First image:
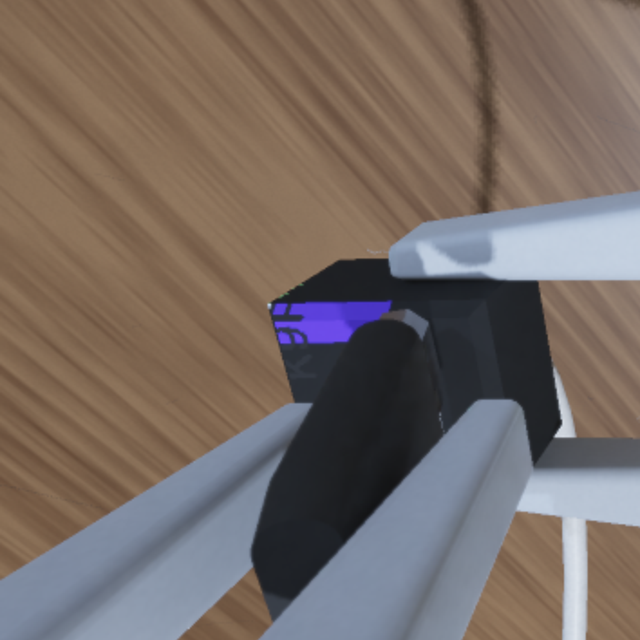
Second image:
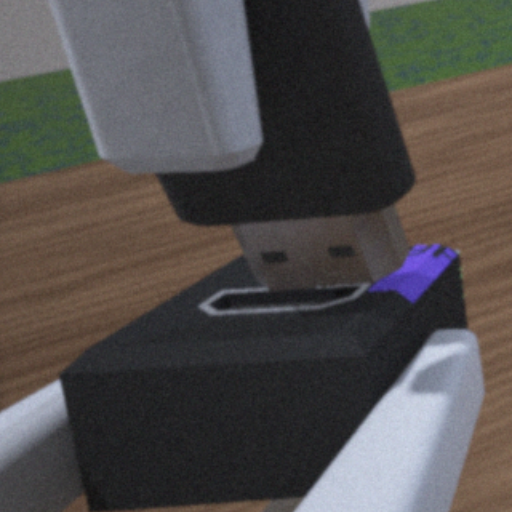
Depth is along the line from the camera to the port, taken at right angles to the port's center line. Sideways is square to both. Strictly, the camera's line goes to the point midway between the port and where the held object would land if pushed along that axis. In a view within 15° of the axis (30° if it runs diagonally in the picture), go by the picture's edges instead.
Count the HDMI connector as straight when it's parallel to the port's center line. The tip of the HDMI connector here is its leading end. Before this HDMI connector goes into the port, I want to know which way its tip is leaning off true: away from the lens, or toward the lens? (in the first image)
Away from the lens
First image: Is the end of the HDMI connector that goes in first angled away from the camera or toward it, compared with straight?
away
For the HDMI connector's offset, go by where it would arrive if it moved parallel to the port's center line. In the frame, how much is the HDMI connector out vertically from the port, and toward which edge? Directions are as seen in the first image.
2.9 mm, toward the top edge
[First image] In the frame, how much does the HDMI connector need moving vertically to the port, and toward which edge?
2.9 mm, toward the bottom edge
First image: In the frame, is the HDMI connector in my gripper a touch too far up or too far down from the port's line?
up
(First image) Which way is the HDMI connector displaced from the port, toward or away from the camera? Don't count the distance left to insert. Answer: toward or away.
toward
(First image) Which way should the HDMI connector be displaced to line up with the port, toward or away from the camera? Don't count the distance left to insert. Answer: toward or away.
away
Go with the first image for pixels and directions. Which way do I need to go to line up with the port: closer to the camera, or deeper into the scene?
Deeper into the scene.
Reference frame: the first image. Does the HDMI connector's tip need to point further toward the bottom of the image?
Yes
